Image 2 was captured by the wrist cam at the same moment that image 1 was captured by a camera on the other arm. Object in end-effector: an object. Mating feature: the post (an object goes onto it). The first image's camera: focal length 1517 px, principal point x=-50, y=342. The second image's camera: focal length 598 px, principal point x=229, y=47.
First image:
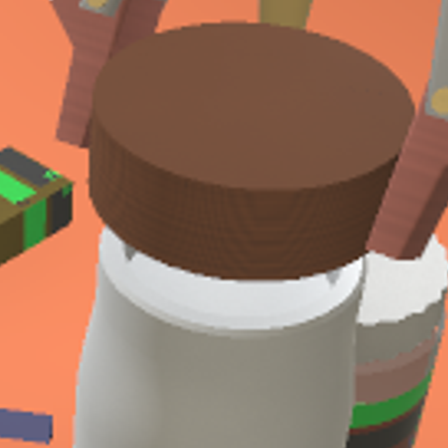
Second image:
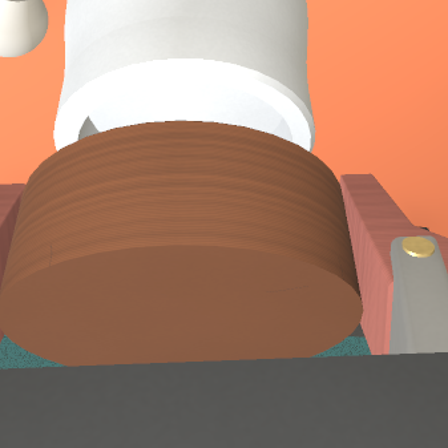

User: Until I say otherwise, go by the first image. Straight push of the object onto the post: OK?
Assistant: Yes. It's lined up and straight, so push it straight on.

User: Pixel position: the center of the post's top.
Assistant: x=232, y=247

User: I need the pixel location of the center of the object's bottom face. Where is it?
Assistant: x=240, y=189

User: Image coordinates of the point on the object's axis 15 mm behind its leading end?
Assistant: x=248, y=124

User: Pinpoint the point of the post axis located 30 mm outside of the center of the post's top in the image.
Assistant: x=249, y=122

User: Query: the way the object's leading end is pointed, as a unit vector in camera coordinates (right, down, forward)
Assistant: [0.02, 0.76, 0.65]

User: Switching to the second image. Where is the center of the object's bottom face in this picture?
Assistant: x=185, y=214

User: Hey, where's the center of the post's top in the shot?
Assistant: x=186, y=150

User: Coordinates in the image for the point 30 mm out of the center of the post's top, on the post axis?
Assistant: x=183, y=295

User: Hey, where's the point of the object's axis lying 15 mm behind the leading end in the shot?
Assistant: x=183, y=292

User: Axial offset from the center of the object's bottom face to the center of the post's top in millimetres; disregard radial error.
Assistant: 14.5 mm

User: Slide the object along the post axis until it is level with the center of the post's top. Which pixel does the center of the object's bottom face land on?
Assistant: x=186, y=150

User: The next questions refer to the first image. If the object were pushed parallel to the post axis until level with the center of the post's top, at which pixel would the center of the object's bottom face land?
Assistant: x=232, y=248
